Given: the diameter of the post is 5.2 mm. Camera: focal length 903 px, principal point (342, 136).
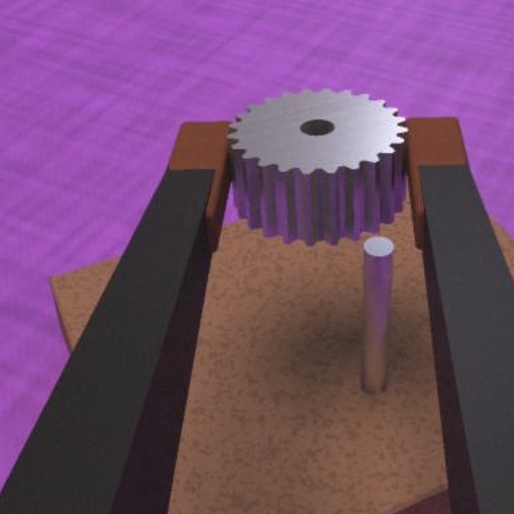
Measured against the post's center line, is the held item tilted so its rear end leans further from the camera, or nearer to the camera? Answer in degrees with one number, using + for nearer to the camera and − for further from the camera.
-5
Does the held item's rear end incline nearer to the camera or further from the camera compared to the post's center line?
further
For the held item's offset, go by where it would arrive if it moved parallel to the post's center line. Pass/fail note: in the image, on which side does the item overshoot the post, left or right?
Left
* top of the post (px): (378, 246)
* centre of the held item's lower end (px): (320, 196)
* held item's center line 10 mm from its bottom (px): (318, 143)
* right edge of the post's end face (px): (393, 246)
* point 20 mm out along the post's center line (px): (382, 151)
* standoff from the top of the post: 10.7 mm
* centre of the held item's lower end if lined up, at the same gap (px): (380, 197)
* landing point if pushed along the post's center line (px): (320, 244)
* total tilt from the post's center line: 5°
